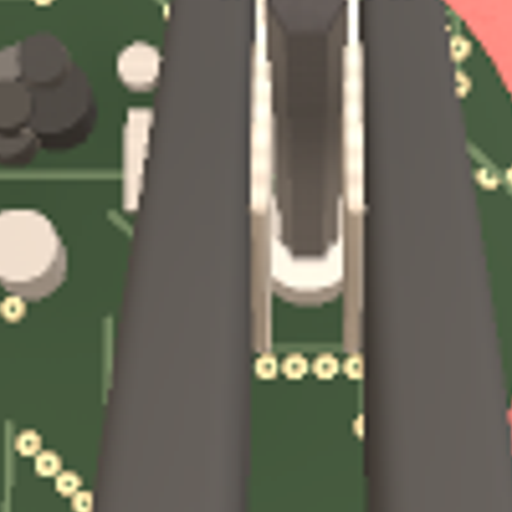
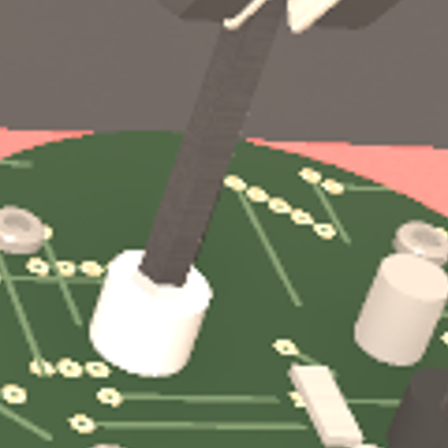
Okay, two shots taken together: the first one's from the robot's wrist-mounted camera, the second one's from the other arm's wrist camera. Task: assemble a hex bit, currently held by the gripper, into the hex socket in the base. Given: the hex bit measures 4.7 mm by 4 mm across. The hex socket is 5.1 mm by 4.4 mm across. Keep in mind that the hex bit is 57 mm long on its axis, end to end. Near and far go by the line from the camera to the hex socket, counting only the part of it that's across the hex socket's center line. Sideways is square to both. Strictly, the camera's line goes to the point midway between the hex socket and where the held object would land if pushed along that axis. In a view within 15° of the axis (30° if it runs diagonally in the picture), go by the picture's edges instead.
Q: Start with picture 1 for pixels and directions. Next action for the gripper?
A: It's lined up and straight, so push it straight in.
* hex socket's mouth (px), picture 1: [308, 237]
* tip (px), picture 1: [308, 235]
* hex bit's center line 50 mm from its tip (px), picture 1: [306, 37]
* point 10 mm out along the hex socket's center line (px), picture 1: [308, 208]
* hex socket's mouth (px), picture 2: [159, 282]
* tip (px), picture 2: [163, 272]
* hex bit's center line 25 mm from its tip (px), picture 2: [250, 27]
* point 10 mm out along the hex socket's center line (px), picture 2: [192, 188]
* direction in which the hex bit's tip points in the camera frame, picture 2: [-0.17, 0.81, 0.56]
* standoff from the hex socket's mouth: 1.0 mm
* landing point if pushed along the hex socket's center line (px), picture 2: [159, 282]
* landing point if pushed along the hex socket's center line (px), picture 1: [308, 238]
